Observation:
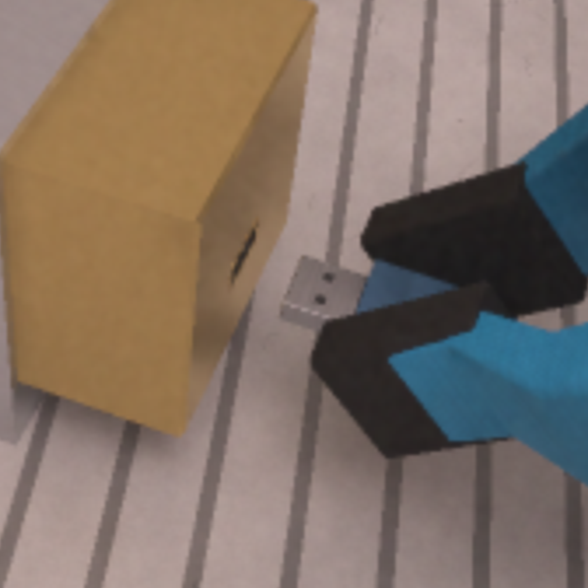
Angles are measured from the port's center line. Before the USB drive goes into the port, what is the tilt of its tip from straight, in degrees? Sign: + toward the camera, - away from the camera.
+5°
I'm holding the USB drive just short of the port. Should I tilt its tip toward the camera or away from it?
Away from the camera.
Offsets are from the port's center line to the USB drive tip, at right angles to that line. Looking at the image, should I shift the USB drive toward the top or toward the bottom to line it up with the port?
Shift it toward the top of the image.
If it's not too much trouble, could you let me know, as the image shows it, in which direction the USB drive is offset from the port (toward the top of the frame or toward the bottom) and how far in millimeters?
Toward the bottom of the frame, 3 mm
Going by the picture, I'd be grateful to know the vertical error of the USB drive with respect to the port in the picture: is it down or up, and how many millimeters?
Down, 3 mm
